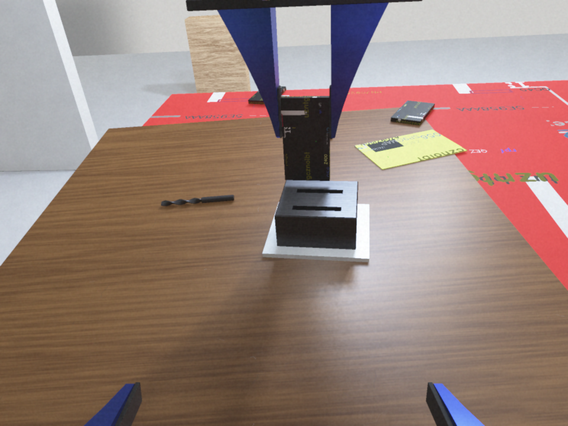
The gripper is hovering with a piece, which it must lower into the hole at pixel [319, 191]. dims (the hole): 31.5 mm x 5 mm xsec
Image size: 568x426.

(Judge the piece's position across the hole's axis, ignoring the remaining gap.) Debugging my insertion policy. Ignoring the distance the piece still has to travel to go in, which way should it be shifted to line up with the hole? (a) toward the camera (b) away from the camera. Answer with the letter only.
a
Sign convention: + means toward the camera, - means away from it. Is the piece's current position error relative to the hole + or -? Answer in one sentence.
The error is -.
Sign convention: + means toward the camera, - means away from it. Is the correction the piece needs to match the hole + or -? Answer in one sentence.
The correction is +.
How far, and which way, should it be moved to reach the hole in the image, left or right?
8 mm right
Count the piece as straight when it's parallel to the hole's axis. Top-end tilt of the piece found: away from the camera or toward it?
The top end is tilted 3° away from the camera.
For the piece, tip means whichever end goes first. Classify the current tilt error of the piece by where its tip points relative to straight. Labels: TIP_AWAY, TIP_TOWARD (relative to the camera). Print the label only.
TIP_TOWARD
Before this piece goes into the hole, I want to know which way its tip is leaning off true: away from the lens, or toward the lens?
Toward the lens
